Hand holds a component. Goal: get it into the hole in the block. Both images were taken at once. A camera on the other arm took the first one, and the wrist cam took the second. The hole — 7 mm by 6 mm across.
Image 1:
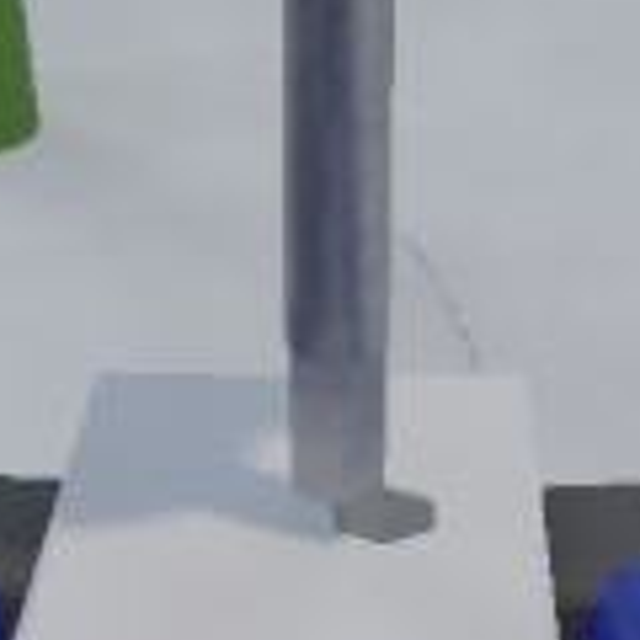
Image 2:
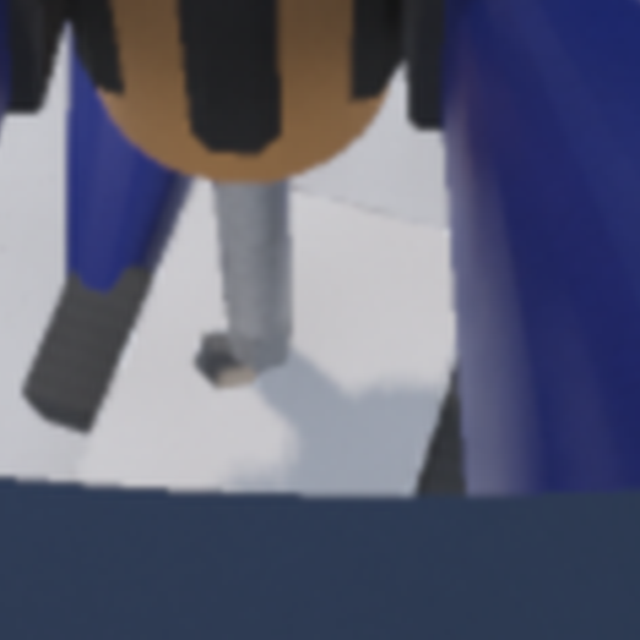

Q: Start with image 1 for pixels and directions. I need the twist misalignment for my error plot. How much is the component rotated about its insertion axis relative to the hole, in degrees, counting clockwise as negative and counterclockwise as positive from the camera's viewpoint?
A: 9°
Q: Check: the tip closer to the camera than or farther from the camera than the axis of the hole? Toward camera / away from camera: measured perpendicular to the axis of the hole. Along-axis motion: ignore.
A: Closer
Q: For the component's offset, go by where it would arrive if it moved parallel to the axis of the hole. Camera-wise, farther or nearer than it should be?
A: Nearer
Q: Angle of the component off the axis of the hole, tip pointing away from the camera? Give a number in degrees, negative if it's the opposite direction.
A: 3
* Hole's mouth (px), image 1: [383, 513]
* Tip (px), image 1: [336, 482]
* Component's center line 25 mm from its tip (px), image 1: [337, 100]
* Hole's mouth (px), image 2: [229, 357]
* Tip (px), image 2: [261, 346]
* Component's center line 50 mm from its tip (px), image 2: [247, 117]
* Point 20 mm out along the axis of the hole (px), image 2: [221, 291]
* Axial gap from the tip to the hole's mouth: 0.29 cm
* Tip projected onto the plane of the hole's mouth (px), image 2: [262, 355]
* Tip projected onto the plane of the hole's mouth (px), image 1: [337, 523]
